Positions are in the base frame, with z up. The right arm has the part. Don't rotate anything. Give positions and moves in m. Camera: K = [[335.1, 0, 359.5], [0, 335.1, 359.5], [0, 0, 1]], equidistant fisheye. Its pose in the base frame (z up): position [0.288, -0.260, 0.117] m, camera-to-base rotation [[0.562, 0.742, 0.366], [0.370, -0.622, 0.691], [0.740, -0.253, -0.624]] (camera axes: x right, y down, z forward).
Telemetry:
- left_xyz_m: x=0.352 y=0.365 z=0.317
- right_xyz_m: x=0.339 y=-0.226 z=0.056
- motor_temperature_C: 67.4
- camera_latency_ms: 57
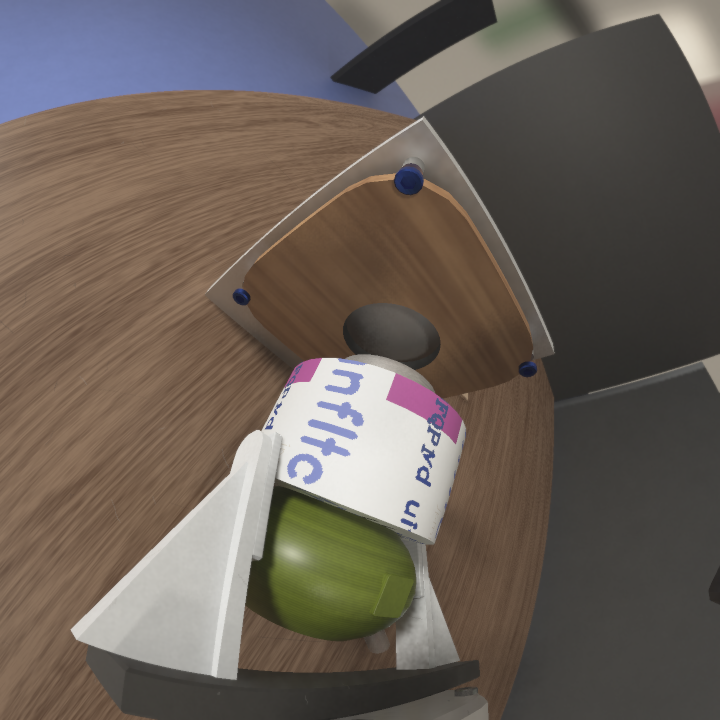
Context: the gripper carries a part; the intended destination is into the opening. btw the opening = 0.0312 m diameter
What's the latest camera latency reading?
57 ms
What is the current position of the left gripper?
x=0.352 y=0.365 z=0.317
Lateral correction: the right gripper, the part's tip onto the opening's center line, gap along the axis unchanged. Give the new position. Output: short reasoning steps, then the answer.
Now at x=0.339 y=-0.226 z=0.056
Move by x=-0.003 y=-0.001 z=0.000
x: 0.339 - 0.003 = 0.336
y: -0.226 - 0.001 = -0.227
z: 0.056 + 0.000 = 0.056
Answer: x=0.336 y=-0.227 z=0.056
